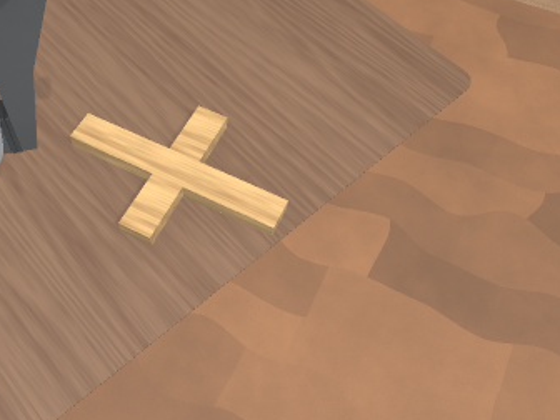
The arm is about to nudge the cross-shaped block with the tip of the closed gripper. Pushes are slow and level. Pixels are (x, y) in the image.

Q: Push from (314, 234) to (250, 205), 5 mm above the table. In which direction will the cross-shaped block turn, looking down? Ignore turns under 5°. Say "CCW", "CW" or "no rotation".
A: no rotation
